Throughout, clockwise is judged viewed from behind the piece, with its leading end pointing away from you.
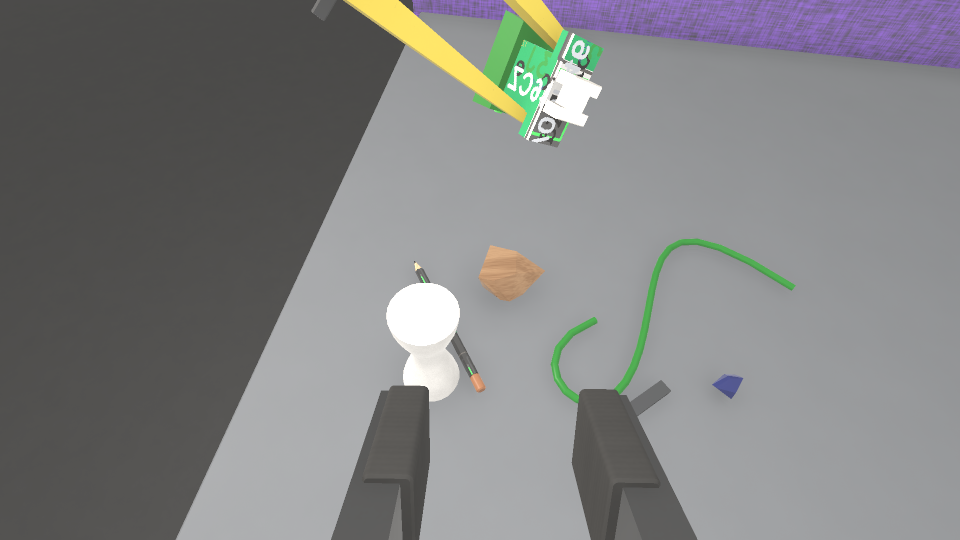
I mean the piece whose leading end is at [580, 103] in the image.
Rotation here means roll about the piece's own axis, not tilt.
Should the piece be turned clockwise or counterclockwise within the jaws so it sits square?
counterclockwise
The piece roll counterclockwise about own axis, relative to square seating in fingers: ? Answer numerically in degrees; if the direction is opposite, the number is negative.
-18
